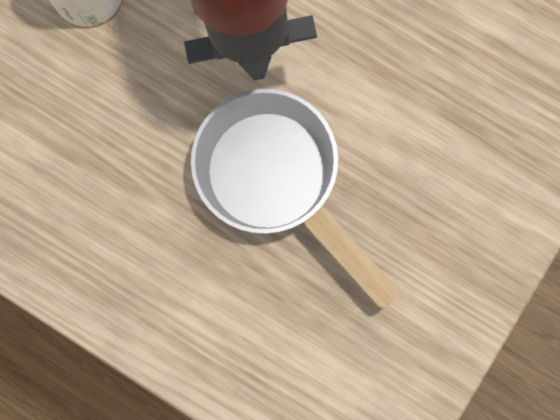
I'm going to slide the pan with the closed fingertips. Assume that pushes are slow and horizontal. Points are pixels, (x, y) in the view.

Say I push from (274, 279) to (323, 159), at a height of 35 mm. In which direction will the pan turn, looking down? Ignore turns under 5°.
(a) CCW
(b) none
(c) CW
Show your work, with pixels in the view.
In the view, it goes mostly up.
The center of mass is at (271, 173). Projected to the push's height, it's at (270, 169).
The push's line passes right of the center of mass.
Pushing up, right of the center of mass, turns it counterclockwise.
Answer: a
